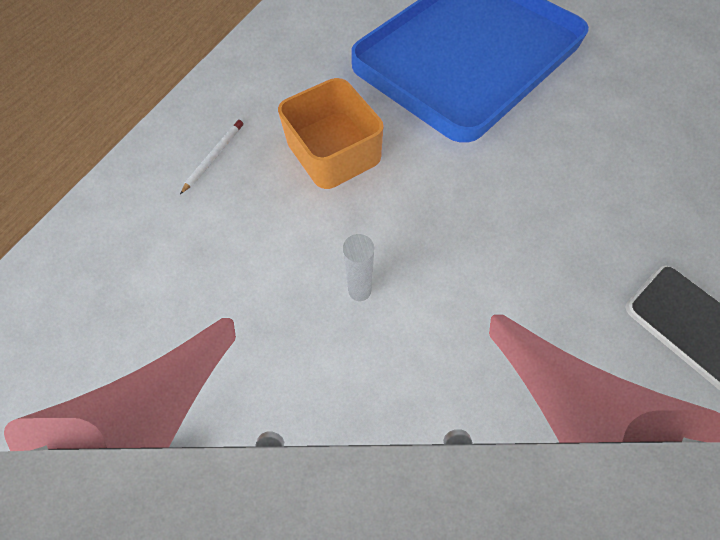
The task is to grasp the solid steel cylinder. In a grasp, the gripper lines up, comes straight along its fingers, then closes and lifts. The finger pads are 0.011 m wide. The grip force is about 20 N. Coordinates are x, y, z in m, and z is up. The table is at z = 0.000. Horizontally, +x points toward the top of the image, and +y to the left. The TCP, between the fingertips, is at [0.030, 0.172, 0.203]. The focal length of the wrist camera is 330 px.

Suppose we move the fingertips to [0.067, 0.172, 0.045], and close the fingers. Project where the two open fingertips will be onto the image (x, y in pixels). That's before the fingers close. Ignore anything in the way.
[305, 325] and [421, 323]

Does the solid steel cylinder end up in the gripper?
No.

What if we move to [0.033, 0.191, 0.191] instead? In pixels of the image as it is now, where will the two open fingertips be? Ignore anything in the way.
[204, 327] and [438, 324]

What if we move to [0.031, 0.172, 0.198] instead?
[239, 329] and [485, 326]

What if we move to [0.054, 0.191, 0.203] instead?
[199, 274] and [438, 271]

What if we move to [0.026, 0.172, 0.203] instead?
[233, 339] and [491, 336]
